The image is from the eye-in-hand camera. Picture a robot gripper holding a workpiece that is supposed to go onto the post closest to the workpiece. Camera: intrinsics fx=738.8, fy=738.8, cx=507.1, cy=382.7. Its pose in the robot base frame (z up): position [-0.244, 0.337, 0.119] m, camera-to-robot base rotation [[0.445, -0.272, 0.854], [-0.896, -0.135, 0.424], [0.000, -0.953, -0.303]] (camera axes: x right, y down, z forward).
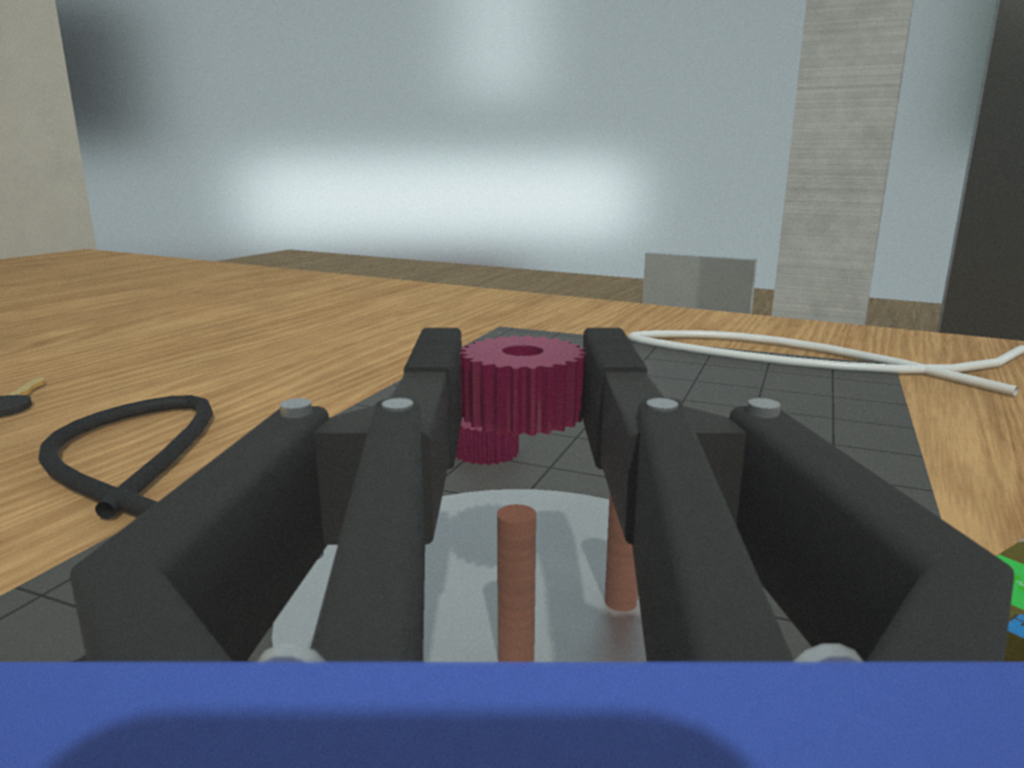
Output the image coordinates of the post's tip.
[516, 513]
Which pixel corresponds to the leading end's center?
[522, 413]
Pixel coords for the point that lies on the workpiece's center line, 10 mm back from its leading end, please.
[522, 370]
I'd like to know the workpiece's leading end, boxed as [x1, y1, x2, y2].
[467, 395, 577, 433]
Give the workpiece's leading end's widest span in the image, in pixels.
110 px
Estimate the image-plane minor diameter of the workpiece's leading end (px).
38 px
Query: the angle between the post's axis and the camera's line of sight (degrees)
62°
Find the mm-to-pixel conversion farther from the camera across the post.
2.2
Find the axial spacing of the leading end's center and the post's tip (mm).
20 mm
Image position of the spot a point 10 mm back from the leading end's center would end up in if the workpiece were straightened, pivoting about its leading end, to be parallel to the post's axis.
[522, 370]
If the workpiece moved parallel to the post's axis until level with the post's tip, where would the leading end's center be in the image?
[521, 496]
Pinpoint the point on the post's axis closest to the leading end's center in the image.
[517, 427]
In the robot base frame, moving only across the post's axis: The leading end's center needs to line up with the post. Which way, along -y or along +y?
-y
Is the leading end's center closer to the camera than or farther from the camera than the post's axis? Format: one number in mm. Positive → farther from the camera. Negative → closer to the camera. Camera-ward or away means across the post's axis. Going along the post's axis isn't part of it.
8
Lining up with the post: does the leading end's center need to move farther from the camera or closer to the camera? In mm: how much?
Closer, 8 mm
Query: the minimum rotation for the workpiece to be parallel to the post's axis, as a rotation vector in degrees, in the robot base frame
[0, 0, 0]
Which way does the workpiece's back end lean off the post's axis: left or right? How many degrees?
0°
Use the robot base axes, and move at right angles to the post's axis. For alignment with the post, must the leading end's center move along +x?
No
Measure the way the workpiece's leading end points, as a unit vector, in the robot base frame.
[0.00, 0.00, -1.00]
